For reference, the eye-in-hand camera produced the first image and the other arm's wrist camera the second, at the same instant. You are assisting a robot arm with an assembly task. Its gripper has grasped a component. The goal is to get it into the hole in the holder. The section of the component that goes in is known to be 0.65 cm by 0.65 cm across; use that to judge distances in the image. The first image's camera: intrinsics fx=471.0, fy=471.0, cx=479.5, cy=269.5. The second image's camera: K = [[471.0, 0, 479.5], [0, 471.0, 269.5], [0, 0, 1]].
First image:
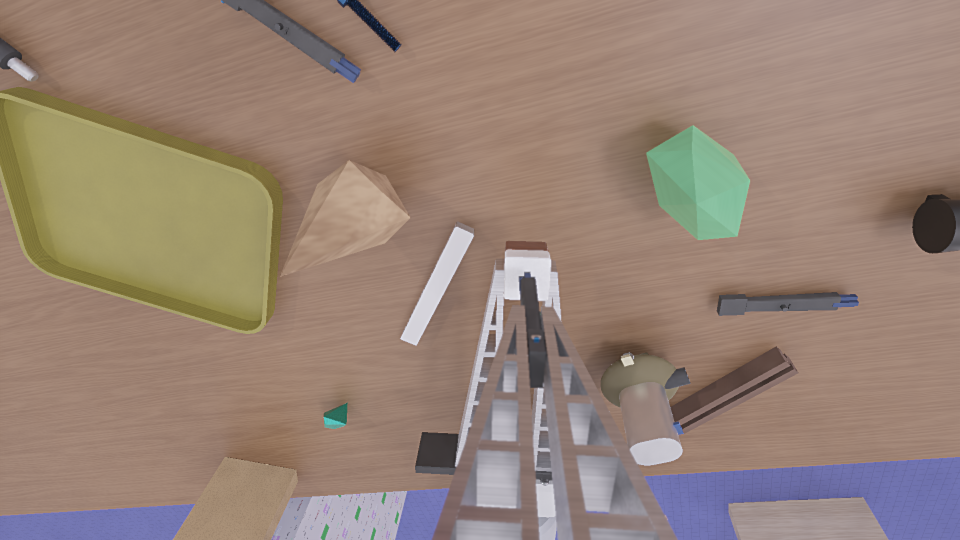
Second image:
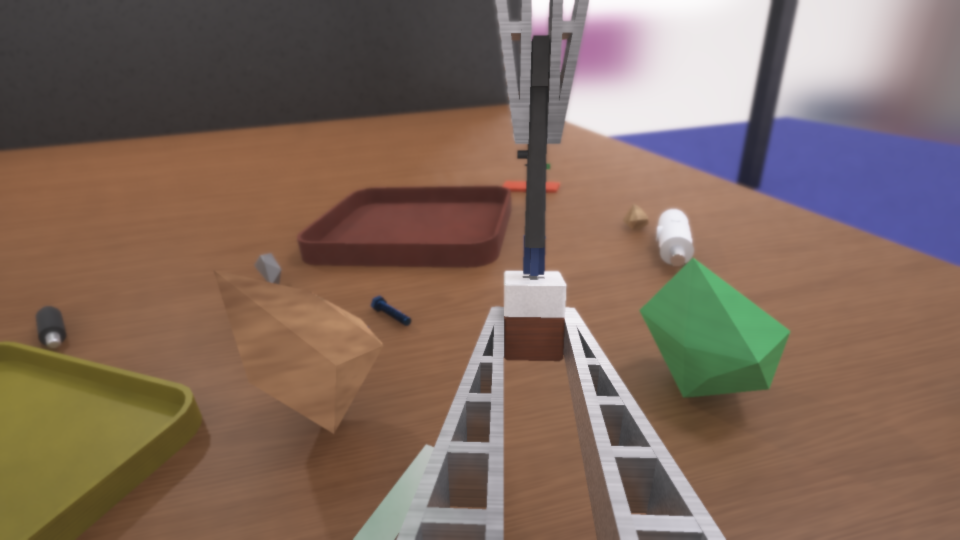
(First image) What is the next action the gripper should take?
It's lined up and straight, so push it straight in.
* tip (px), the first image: (527, 280)
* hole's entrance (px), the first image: (527, 279)
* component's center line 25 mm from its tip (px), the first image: (529, 306)
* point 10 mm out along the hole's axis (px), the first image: (528, 288)
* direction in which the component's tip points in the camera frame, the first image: [0.06, -0.34, 0.94]
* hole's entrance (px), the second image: (533, 277)
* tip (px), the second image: (533, 273)
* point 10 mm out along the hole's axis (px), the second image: (534, 245)
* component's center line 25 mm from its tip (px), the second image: (535, 191)
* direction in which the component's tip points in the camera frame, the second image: [0.00, 0.98, 0.22]
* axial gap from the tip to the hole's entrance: 0.0011 m
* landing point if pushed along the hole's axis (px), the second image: (533, 277)
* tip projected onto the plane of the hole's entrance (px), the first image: (527, 279)
